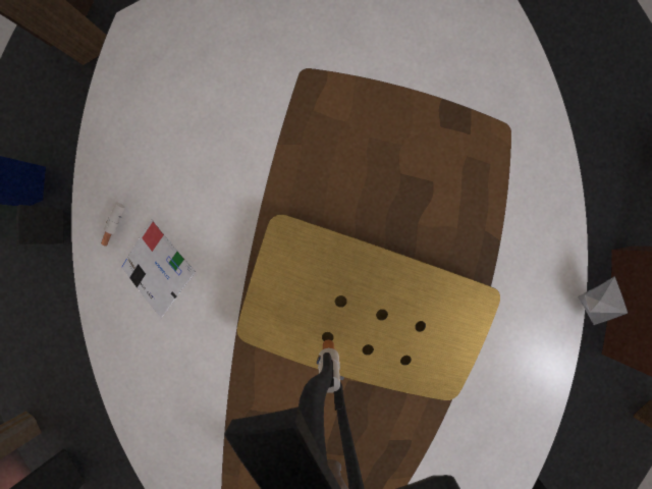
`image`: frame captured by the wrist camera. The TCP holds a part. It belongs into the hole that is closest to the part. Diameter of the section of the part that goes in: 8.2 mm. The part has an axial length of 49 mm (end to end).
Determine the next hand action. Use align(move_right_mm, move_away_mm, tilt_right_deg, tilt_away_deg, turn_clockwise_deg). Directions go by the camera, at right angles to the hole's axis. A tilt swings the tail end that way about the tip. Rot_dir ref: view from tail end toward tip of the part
align(-1.1, 1.3, -3, -7, 0)
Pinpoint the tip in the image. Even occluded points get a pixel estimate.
(328, 344)
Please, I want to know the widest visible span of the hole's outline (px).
12
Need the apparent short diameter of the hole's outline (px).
11
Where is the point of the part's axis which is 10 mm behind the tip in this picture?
(328, 351)
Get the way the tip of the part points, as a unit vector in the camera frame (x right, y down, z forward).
[-0.01, -0.14, 0.99]
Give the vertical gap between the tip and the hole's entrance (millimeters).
18.6
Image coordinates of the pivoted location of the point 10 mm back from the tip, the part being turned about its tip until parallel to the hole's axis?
(327, 349)
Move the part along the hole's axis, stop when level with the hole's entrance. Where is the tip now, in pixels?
(329, 336)
